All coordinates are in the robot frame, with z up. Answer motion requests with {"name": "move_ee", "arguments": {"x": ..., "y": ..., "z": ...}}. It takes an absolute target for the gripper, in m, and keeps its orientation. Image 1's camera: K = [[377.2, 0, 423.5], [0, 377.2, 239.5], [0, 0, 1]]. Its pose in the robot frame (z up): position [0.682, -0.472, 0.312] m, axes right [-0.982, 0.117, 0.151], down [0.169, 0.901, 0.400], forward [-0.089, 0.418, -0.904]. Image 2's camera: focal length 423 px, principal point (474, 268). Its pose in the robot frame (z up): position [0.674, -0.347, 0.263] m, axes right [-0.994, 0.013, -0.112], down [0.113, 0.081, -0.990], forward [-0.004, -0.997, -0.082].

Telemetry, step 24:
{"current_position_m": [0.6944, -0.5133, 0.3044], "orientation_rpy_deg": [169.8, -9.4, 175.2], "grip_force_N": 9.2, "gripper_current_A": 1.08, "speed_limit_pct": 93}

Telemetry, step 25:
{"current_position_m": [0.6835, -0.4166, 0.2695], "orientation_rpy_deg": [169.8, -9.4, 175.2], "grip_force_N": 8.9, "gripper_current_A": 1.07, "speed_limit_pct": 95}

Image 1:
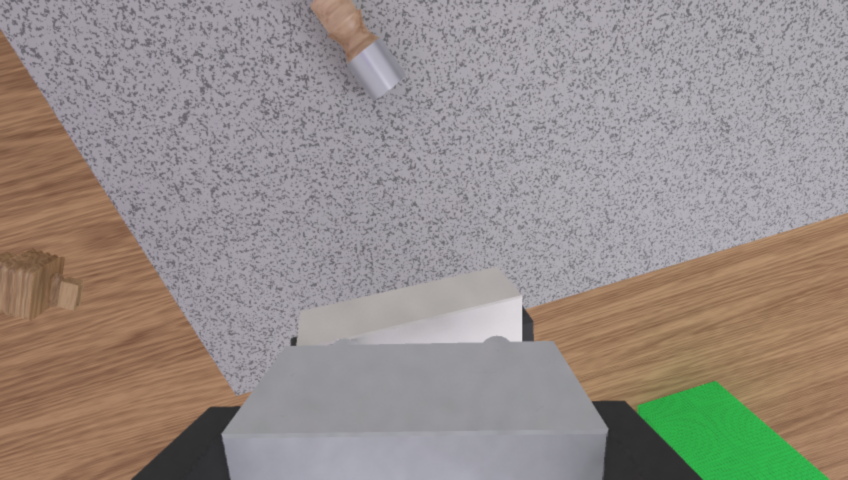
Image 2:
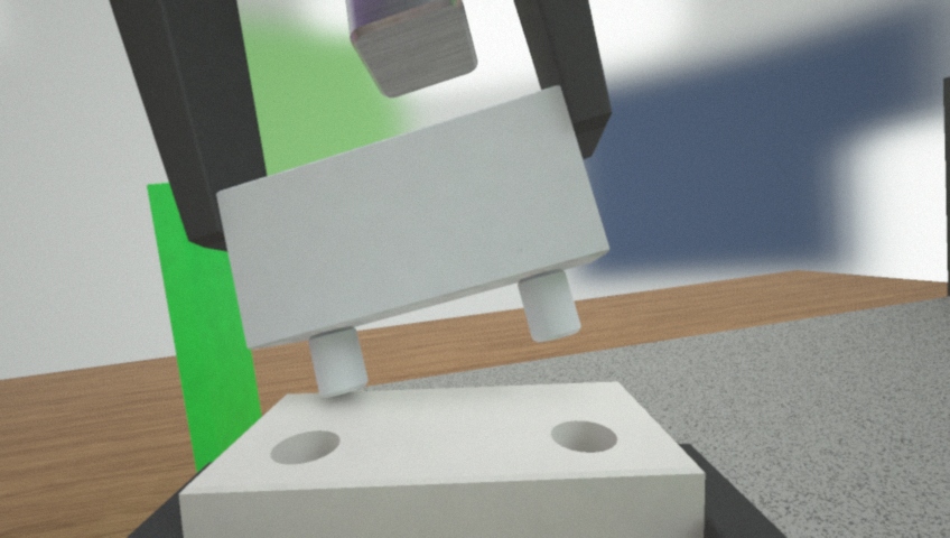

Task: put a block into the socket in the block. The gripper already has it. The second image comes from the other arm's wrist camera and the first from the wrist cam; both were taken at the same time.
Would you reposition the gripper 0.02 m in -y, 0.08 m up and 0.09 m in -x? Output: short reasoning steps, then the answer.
Now at [0.6835, -0.4166, 0.2695]
Move by [-0.0900, -0.0200, 0.0800]
x: 0.6835 - 0.0900 = 0.5935
y: -0.4166 - 0.0200 = -0.4366
z: 0.2695 + 0.0800 = 0.3495
So: {"name": "move_ee", "arguments": {"x": 0.5935, "y": -0.4366, "z": 0.3495}}

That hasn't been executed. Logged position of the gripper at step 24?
[0.6944, -0.5133, 0.3044]

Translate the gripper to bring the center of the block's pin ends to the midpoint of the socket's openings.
{"name": "move_ee", "arguments": {"x": 0.6839, "y": -0.4031, "z": 0.2640}}
